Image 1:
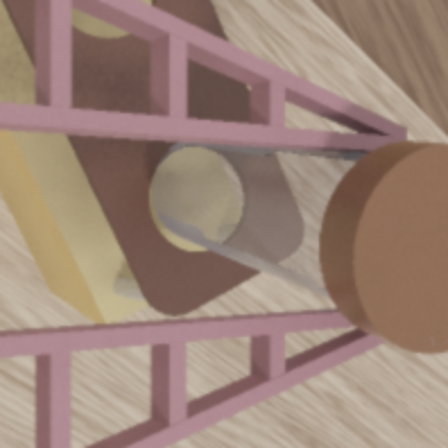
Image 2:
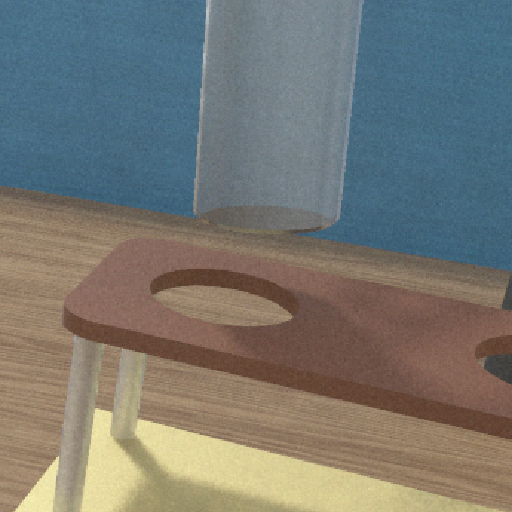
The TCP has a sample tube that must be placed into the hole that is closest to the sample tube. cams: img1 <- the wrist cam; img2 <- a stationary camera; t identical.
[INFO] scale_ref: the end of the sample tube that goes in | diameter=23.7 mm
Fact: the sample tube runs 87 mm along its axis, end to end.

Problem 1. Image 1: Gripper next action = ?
Swing the sample tube's back end 8 degrees toward the top of the picture, pivoting on its tip. Move the sample tube 0.0022 m toward the bottom of the picture and 0.0048 m further from the camera. Then guide it straight in.
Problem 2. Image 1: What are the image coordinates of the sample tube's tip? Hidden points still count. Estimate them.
[202, 188]
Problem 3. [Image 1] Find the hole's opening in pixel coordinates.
[200, 198]
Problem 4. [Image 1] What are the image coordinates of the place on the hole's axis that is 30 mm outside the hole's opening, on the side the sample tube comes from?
[256, 194]
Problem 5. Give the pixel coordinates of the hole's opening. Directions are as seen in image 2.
[224, 295]
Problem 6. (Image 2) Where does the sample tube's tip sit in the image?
[265, 219]
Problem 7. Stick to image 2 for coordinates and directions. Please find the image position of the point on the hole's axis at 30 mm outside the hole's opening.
[256, 121]
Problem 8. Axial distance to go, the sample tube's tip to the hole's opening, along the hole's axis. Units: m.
0.0133 m
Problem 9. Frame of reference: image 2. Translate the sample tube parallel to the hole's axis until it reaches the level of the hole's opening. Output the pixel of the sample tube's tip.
[251, 293]
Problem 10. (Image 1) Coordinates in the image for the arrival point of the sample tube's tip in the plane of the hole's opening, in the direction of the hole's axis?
[180, 191]
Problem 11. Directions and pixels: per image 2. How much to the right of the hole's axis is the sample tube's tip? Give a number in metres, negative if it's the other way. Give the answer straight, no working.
0.0043
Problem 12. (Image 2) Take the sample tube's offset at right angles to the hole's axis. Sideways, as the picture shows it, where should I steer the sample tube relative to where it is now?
Further left
